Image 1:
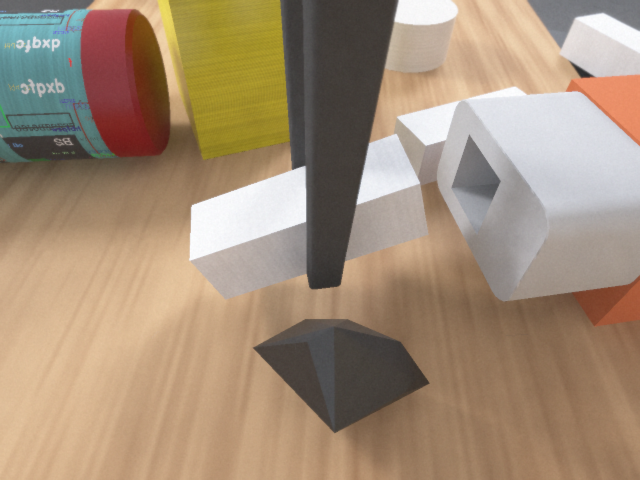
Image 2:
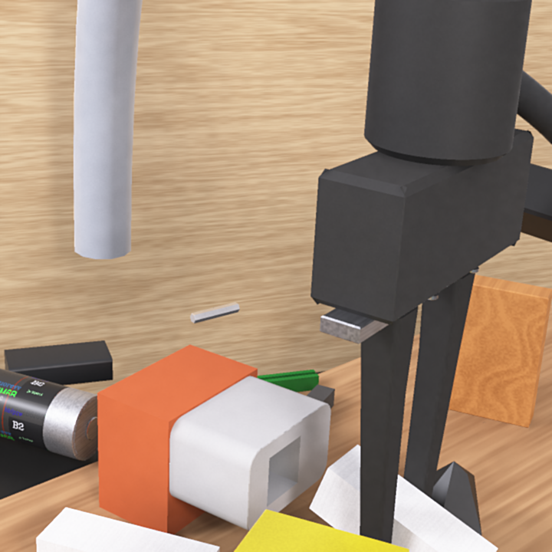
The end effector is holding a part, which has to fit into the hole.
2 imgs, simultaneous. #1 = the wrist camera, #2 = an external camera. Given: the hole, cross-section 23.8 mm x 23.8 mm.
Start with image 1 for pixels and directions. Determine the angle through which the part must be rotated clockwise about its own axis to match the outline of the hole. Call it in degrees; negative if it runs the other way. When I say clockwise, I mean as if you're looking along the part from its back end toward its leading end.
0
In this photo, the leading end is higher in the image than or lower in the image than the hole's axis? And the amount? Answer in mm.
Higher, 2 mm
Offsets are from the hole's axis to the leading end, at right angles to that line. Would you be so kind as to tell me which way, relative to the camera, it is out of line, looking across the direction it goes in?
Toward the camera
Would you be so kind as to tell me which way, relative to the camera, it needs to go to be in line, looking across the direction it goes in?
Away from the camera
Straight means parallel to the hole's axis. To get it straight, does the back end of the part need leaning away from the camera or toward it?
Toward the camera
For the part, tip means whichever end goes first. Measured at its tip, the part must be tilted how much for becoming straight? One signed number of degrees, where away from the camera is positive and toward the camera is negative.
+13°
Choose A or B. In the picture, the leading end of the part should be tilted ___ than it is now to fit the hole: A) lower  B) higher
A
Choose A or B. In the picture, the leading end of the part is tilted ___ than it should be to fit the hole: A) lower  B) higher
B
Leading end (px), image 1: (412, 184)
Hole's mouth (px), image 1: (473, 185)
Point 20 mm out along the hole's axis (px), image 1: (415, 190)
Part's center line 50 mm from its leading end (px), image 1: (264, 234)
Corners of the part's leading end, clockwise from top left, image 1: (396, 133), (420, 183), (428, 234), (406, 185)
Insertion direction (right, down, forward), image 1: [0.99, -0.11, 0.13]
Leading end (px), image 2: (333, 476)
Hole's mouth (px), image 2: (283, 470)
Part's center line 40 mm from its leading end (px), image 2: (411, 535)
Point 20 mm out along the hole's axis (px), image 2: (323, 487)
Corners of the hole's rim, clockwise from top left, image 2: (269, 458), (300, 435), (297, 482), (266, 506)
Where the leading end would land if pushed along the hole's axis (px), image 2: (288, 457)
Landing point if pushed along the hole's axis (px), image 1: (481, 178)
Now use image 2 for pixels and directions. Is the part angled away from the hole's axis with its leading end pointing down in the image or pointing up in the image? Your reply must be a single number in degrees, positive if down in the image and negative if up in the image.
-15
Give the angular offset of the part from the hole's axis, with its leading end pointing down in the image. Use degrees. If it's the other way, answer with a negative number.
-15
